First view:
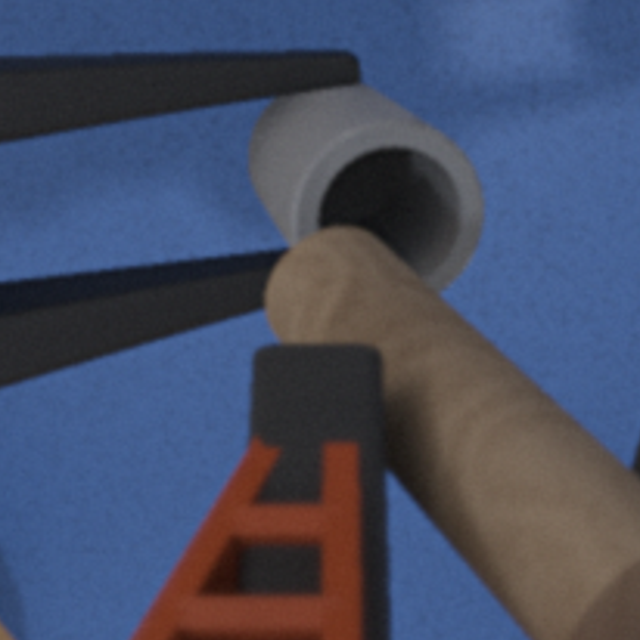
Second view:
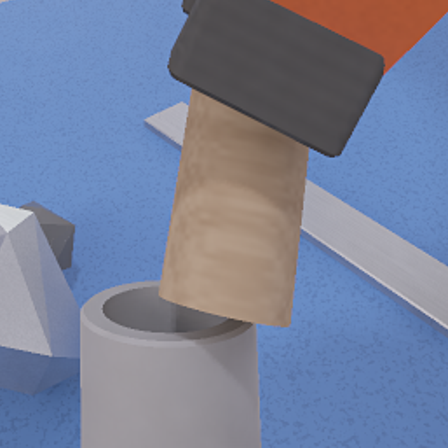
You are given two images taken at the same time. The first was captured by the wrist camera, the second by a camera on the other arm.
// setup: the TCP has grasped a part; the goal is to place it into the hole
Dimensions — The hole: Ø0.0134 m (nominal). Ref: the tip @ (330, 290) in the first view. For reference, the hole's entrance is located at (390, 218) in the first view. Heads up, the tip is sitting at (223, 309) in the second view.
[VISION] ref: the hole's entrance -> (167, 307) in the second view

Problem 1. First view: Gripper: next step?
Tilt the part's back end 14 degrees left and 10 degrees up in the image, pivoting on its tip. Shift the part 0.006 m right and 0.006 m up in the image. Then slide it straight in.
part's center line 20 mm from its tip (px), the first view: (441, 407)
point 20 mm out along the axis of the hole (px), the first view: (456, 285)
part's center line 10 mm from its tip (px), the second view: (238, 199)
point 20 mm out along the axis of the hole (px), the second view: (162, 108)
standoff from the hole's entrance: 0.002 m
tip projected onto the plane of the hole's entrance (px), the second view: (224, 332)
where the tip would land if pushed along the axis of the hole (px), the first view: (325, 284)

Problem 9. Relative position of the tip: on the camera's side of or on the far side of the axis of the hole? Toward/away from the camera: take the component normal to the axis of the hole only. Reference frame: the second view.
camera's side

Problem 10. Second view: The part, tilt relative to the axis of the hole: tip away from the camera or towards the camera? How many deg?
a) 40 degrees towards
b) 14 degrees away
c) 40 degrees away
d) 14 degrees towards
d

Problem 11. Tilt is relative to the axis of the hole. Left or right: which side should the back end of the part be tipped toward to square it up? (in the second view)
Left

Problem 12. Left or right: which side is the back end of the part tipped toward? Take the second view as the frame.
Right
